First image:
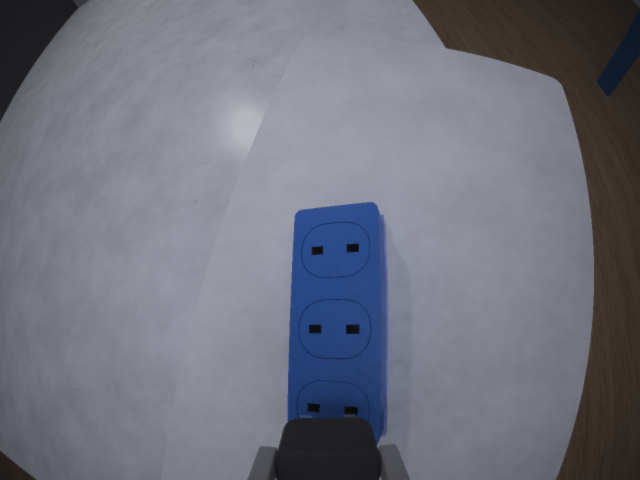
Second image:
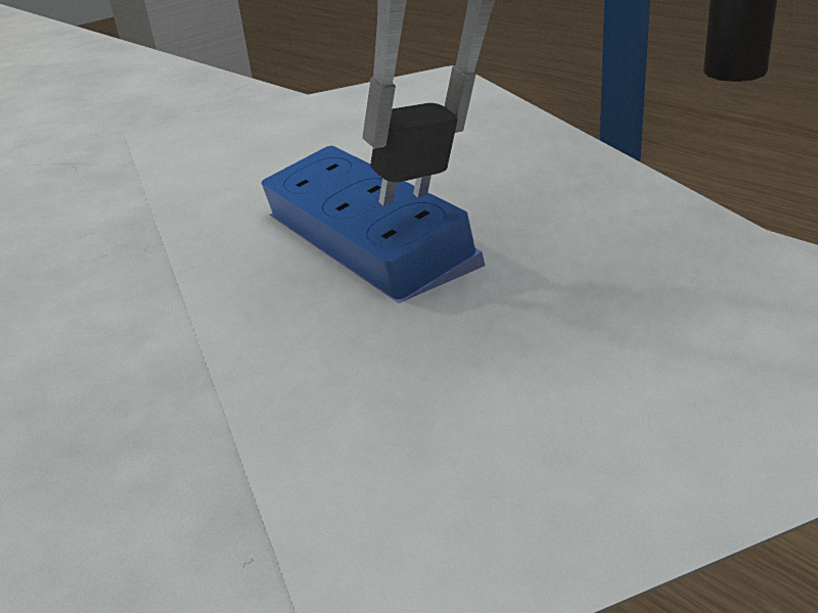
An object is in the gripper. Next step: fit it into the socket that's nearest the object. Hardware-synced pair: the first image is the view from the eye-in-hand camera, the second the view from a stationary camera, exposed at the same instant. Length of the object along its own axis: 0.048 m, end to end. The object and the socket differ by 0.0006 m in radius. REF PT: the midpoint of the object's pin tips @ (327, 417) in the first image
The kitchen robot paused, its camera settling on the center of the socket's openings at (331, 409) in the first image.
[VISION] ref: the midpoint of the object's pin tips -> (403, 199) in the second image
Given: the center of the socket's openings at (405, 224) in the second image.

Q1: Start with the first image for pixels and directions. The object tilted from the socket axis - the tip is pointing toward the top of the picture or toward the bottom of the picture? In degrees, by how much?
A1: 14° up
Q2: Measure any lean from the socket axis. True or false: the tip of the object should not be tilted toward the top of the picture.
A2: True
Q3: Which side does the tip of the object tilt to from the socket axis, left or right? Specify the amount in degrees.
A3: 17° left
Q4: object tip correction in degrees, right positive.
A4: 17
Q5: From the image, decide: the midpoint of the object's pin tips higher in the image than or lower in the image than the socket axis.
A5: Lower
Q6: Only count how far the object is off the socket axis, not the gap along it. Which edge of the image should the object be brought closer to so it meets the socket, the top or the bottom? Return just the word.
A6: top
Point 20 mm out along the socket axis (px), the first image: (320, 418)
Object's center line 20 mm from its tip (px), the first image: (327, 438)
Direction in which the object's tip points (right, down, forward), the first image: [0.02, 0.08, 1.00]
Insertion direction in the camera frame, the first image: [0.31, 0.30, 0.90]
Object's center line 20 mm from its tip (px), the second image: (409, 165)
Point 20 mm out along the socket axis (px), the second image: (397, 191)
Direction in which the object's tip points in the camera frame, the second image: [-0.16, 0.78, 0.61]
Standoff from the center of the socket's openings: 14.8 mm
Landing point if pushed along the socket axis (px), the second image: (409, 223)
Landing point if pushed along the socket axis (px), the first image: (335, 411)
